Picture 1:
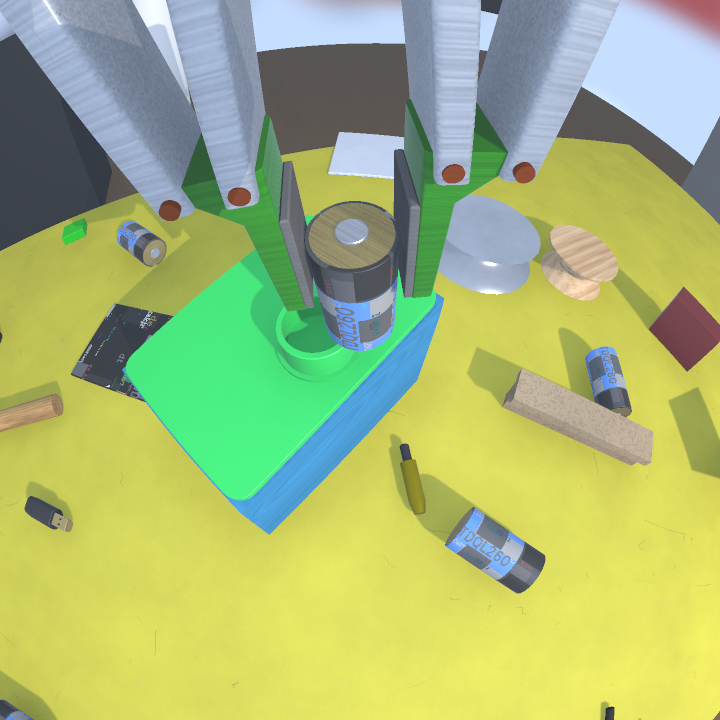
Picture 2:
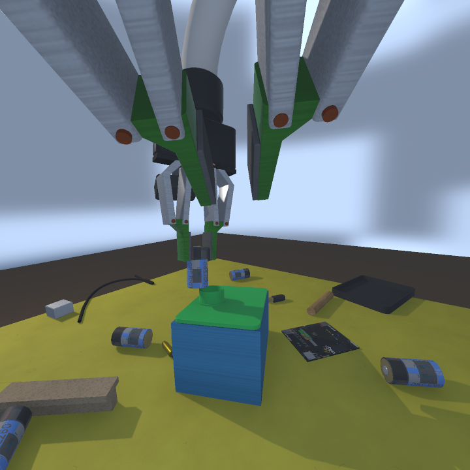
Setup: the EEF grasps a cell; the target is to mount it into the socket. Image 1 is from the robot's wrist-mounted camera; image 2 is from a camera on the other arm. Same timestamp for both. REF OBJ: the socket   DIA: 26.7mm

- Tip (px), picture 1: x=360, y=319
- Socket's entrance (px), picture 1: x=314, y=323
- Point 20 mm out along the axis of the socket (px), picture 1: x=308, y=291
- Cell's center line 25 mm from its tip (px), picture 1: x=356, y=283
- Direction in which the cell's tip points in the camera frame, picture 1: [0.05, 0.37, 0.93]
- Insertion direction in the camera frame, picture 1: [0.01, 0.47, 0.88]
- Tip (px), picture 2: x=197, y=286
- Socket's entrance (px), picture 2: x=211, y=288
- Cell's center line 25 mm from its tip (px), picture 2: x=197, y=266
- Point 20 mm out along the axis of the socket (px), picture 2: x=211, y=273
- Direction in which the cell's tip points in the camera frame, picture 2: [0.03, 1.00, -0.06]
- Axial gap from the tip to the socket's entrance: 4.5 mm
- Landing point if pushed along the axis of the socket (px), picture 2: x=197, y=290
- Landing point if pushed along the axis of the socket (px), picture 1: x=360, y=326
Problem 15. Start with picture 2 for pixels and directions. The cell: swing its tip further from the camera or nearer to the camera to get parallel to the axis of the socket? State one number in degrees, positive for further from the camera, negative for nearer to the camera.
6
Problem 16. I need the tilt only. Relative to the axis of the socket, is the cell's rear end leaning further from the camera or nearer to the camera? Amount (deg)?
Further, 6 deg
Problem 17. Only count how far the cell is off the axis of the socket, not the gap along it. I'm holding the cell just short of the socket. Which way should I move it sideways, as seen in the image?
Right.
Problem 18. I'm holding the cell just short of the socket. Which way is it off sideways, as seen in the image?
Left.
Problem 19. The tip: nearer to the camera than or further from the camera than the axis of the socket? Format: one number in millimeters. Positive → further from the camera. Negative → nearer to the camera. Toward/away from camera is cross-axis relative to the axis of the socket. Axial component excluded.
-4.9
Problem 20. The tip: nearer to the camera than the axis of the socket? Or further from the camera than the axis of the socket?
Nearer
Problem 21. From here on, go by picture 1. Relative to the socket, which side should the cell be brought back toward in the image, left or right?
Left
